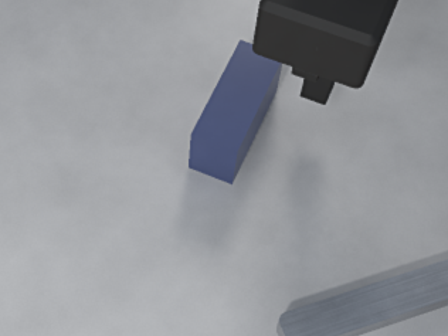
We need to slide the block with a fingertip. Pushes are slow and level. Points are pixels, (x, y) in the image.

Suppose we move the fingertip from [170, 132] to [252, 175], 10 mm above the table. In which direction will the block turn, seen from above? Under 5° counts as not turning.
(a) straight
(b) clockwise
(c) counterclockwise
c
